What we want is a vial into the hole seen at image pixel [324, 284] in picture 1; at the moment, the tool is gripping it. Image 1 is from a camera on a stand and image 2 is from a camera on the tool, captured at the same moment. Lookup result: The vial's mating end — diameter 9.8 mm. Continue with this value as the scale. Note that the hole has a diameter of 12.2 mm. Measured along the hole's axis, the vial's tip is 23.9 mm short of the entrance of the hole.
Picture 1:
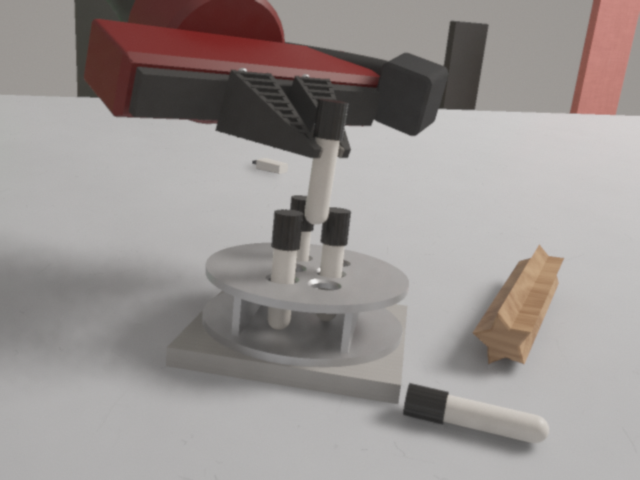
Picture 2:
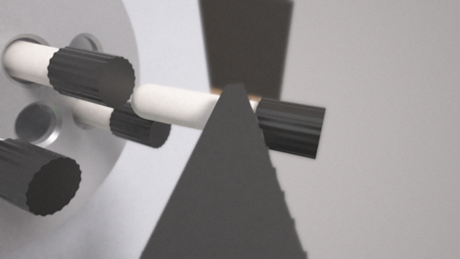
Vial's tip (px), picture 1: [314, 224]
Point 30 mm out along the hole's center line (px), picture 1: [332, 215]
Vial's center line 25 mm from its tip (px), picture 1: [323, 165]
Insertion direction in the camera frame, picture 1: [-0.10, 0.96, 0.24]
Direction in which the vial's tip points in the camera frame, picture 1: [-0.15, 0.95, 0.27]
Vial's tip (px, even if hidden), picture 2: [135, 99]
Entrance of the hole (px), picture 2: [86, 56]
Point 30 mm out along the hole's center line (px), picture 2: [166, 73]
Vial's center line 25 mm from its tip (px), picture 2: [215, 114]
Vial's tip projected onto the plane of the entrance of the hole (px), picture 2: [72, 83]
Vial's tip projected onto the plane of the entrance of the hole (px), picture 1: [309, 278]

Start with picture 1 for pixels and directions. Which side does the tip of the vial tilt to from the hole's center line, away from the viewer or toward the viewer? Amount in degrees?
Away, 2°

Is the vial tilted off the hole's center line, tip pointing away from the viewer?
Yes

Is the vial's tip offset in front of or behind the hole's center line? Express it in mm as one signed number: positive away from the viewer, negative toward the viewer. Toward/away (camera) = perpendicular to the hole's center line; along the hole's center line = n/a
+7.1

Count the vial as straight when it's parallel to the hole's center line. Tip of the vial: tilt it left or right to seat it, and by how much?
Right by 3°

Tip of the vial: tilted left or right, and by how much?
Left by 3°
